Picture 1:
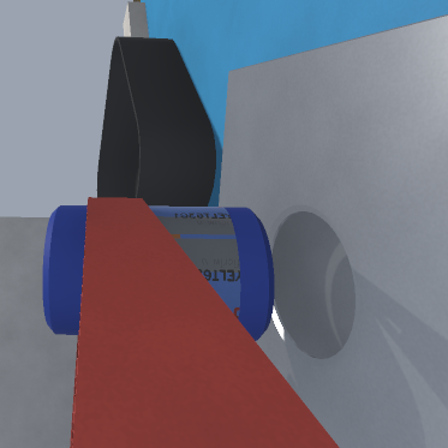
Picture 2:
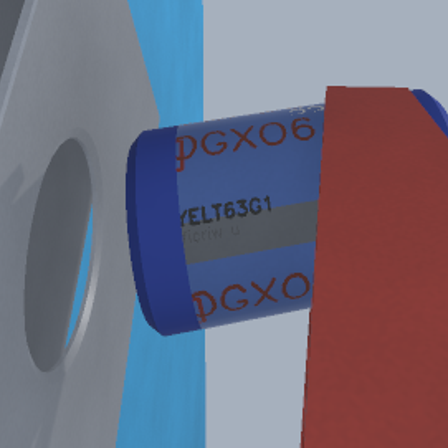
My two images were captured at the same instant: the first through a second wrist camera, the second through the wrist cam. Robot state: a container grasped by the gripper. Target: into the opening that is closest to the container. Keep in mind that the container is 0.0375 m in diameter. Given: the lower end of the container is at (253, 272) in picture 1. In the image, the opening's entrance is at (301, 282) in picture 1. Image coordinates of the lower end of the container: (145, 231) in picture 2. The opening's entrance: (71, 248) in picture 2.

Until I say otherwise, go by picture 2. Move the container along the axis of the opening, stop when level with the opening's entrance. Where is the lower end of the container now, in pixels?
(77, 231)
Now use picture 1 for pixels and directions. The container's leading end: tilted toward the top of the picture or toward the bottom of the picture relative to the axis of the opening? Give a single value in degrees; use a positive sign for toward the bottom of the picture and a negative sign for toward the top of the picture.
1
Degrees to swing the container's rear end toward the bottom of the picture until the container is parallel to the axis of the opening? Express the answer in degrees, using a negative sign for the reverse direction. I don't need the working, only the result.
1
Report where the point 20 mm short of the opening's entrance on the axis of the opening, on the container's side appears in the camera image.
(233, 281)
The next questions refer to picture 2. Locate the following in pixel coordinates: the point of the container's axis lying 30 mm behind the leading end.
(302, 204)
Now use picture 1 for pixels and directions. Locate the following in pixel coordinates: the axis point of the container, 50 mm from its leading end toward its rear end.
(81, 268)
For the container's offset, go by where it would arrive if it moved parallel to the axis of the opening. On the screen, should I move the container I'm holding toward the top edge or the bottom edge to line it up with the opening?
bottom
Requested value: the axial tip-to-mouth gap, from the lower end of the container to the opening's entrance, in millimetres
12.4 mm
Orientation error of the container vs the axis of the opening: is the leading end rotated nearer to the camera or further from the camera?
Nearer
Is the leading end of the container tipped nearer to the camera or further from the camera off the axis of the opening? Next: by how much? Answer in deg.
Nearer, 10 degrees
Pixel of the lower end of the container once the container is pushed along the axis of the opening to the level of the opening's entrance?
(295, 272)
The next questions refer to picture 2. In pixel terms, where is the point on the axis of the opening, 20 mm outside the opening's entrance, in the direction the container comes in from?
(183, 248)
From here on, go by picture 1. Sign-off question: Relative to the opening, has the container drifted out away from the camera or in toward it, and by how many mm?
Out away from the camera, 2.9 mm
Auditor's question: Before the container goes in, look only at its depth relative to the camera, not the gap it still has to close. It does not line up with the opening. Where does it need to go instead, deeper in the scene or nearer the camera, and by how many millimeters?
Nearer the camera, 2.9 mm
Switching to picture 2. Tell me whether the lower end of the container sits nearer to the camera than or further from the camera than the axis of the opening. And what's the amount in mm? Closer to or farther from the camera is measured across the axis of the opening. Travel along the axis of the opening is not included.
Further, 2.5 mm
